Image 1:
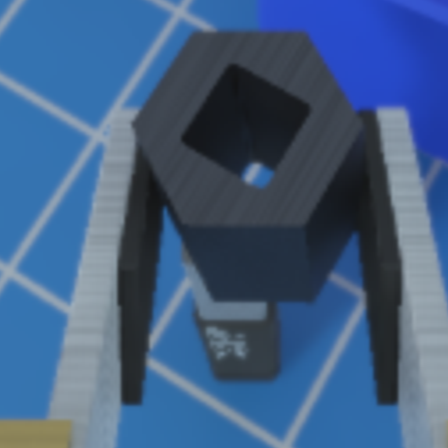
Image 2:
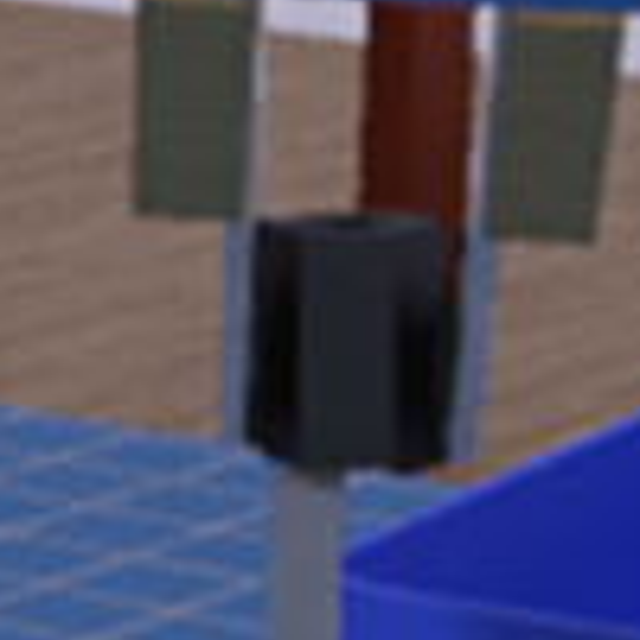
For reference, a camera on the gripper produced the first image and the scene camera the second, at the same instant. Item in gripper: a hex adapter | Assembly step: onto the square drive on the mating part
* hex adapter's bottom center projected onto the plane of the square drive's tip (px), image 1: (266, 221)
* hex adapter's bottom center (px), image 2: (349, 459)
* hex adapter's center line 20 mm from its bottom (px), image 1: (254, 161)
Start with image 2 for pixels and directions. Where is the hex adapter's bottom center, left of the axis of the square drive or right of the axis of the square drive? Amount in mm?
5.3 mm right
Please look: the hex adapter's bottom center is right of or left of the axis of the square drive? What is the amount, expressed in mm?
5.3 mm right
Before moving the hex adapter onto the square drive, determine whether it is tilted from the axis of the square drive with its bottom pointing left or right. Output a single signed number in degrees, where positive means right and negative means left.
2
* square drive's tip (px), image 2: (307, 477)
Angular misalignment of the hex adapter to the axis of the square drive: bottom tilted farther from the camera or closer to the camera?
closer
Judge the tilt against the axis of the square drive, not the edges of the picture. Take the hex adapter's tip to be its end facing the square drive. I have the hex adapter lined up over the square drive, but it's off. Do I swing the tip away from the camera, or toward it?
Away from the camera.
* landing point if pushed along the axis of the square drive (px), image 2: (349, 478)
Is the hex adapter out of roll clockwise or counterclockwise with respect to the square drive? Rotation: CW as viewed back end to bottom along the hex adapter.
clockwise
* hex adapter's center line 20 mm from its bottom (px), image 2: (349, 308)
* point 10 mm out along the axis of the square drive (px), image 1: (217, 204)
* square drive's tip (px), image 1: (221, 224)
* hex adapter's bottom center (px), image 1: (265, 215)
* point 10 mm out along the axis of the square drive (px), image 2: (310, 403)
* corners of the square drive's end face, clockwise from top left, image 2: (272, 467), (344, 471), (344, 487), (270, 484)
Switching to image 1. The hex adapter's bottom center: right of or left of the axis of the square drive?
right
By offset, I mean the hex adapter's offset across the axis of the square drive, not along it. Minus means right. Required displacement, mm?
5.3 mm
